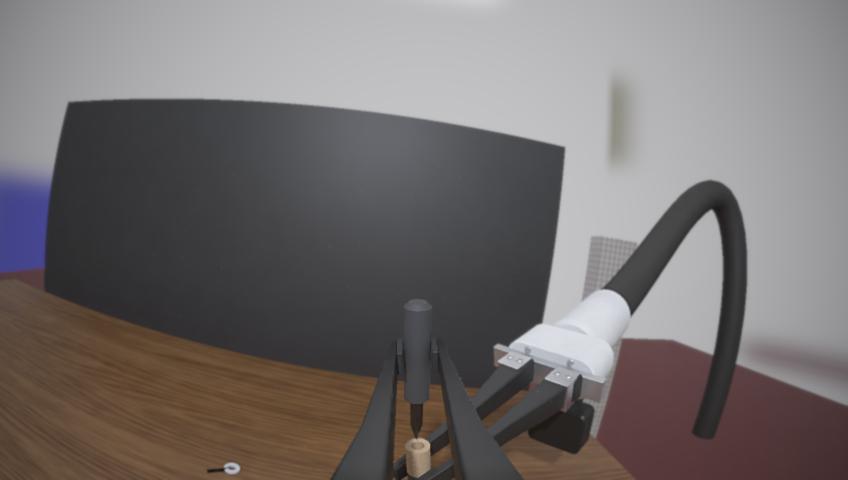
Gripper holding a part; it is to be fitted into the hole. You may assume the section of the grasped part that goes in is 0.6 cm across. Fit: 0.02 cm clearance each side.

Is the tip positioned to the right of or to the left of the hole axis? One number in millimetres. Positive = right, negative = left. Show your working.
Tip at [416, 438], hole at [417, 445]
Gap along the axis ≈ 3.5 mm
Pushed straight in, it lands at [416, 443]
Its miss has a component of 1.3 px left
Scale that way ≈ 2.11 px/mm
Offset = 1.3 / 2.11 = 0.6 mm
So: -0.6
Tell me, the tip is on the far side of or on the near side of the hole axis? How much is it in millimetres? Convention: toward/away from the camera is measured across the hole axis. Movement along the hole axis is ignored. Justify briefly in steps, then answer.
Tip at [416, 438], hole at [417, 445]
Gap along the axis ≈ 3.5 mm
Pushed straight in, it lands at [416, 443]
Its miss has a component of 1.9 px to the far side
Scale that way ≈ 1.3 px/mm
Offset = 1.9 / 1.3 = 1.5 mm
So: Far side, 1.5 mm
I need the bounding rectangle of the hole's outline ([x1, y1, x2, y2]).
[411, 441, 424, 449]
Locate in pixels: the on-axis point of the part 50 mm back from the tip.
[417, 345]
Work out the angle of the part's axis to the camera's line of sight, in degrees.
51°
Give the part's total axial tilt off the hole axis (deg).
2°
